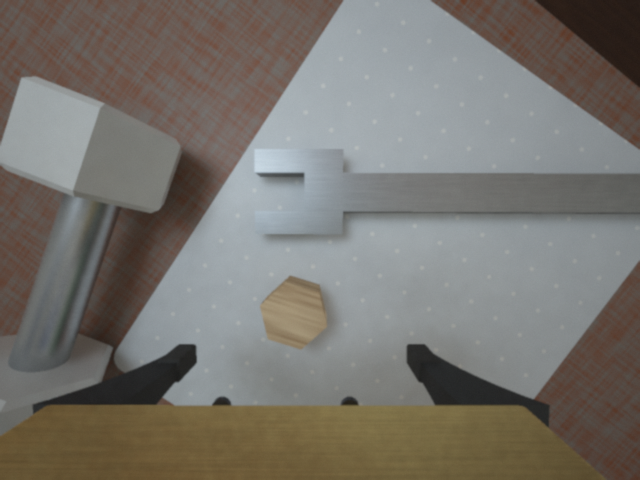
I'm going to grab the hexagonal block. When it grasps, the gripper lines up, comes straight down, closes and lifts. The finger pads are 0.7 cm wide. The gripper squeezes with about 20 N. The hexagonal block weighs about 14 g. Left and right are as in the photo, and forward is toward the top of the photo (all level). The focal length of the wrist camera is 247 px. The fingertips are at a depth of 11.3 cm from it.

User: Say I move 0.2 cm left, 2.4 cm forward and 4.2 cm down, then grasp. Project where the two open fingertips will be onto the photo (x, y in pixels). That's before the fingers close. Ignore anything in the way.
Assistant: [226, 282] and [380, 282]

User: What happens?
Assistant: It slips out as the fingers close.

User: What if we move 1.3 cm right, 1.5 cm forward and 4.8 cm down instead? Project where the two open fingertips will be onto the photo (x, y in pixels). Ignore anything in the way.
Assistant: [252, 293] and [401, 293]

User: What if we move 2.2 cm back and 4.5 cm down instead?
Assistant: [233, 351] and [381, 351]

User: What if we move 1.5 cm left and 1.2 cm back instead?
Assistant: [166, 378] and [373, 378]

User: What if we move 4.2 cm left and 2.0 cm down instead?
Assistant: [139, 334] and [316, 334]

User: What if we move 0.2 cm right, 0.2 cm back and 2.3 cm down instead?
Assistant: [220, 336] and [394, 336]

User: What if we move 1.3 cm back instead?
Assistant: [197, 380] and [405, 380]

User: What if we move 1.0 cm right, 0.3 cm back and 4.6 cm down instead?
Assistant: [248, 322] and [397, 322]
